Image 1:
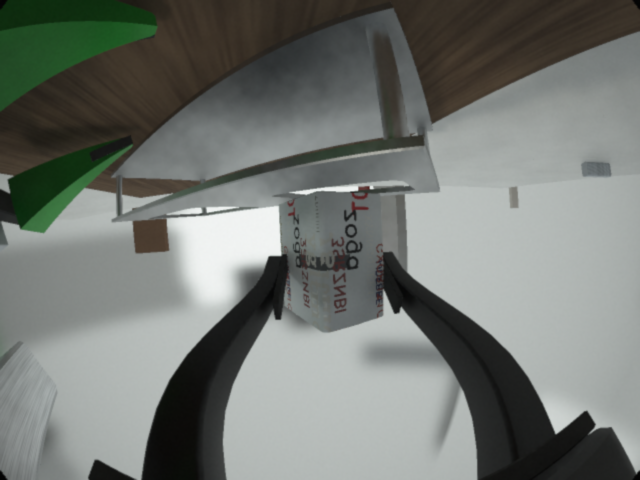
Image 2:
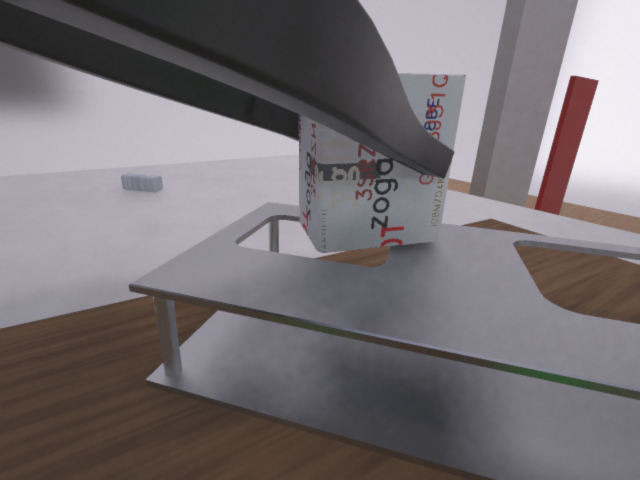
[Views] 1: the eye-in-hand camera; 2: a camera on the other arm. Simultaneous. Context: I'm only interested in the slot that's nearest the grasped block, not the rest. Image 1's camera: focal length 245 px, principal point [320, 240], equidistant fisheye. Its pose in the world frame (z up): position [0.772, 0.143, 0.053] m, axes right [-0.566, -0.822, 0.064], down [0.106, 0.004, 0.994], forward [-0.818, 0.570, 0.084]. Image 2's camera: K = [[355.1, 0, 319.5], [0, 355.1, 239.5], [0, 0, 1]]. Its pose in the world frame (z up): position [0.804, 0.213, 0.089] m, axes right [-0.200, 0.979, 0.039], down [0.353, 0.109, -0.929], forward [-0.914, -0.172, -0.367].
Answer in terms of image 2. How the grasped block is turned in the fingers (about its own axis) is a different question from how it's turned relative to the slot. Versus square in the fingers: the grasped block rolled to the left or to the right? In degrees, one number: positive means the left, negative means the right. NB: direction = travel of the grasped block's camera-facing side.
27
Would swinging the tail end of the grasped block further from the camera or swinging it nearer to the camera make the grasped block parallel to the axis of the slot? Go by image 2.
further
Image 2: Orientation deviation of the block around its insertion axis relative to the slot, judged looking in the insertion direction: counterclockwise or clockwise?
counterclockwise
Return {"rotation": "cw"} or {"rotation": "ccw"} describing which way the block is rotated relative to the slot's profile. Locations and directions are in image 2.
{"rotation": "ccw"}
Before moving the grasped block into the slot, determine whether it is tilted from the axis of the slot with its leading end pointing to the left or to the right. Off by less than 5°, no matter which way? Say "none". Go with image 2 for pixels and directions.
none
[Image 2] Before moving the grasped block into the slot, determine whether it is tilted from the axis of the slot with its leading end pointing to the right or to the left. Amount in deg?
right, 1°
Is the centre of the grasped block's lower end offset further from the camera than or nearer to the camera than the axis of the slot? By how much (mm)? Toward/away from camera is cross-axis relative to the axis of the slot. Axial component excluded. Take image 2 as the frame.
further, 7 mm
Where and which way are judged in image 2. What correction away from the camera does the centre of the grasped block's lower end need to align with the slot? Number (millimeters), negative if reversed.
-7
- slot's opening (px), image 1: [346, 191]
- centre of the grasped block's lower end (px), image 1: [324, 199]
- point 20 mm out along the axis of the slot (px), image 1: [349, 240]
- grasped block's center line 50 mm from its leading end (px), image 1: [329, 303]
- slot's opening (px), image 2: [318, 236]
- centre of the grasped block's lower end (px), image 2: [365, 230]
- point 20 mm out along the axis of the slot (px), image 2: [320, 182]
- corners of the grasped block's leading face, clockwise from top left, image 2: [297, 220], [400, 212], [441, 241], [318, 254]
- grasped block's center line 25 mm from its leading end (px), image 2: [370, 164]
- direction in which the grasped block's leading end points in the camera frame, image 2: [-0.02, 0.91, 0.40]
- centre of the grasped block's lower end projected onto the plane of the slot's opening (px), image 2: [365, 233]
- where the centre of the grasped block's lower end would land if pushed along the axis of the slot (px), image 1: [324, 196]
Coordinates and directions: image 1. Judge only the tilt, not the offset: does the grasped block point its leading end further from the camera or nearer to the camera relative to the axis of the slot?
further
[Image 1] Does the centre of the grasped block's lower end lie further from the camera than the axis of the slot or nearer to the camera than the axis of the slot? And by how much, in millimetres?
further, 16 mm
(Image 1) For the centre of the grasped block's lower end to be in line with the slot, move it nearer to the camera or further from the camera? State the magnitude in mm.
nearer, 16 mm
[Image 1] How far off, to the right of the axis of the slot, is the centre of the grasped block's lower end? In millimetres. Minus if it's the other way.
-10
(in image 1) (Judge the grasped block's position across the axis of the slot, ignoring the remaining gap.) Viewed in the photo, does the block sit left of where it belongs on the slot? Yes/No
Yes
